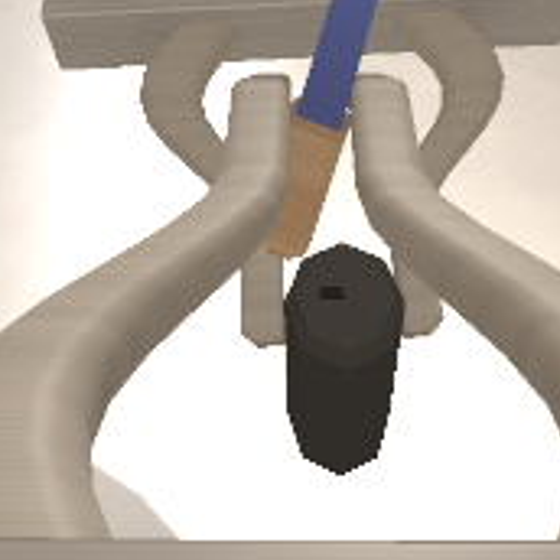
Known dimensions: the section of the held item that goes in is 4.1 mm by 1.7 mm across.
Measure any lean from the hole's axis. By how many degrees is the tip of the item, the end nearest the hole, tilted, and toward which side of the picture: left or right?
9.5° to the left
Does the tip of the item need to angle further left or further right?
Further right
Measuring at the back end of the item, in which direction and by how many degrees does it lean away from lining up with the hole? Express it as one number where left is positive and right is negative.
-9.5°
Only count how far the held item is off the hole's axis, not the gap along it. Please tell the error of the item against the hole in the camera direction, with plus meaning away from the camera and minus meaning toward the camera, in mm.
-1.8 mm
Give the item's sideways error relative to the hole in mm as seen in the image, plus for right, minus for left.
-8.2 mm
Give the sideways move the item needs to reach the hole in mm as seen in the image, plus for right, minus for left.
+8.2 mm
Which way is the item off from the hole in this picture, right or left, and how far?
Left, 8.2 mm
